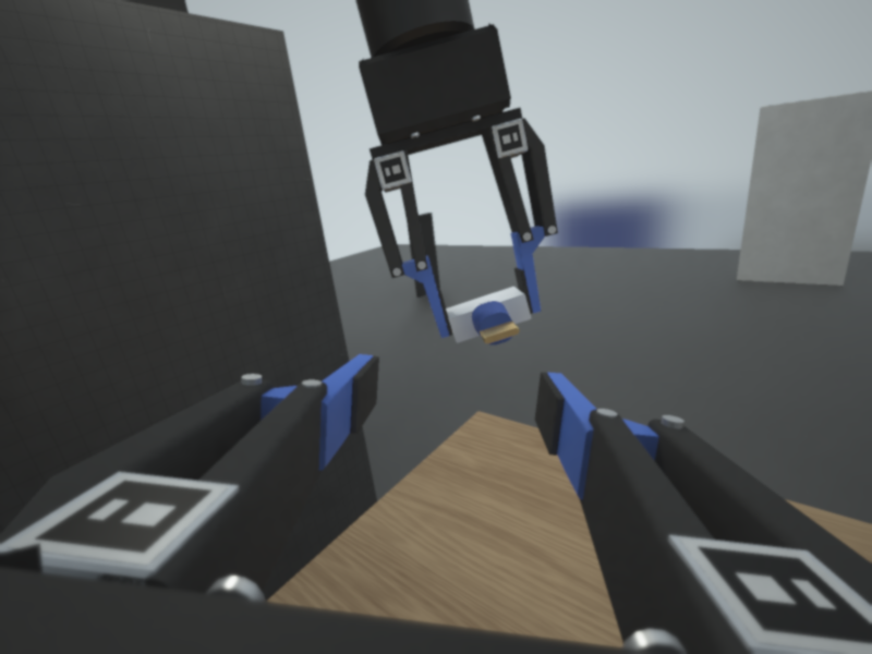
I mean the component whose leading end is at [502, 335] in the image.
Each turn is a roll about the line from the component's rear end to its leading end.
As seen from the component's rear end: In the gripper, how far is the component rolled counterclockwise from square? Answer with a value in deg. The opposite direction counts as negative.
-3
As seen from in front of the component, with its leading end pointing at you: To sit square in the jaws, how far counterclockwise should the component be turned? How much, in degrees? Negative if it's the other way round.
-3
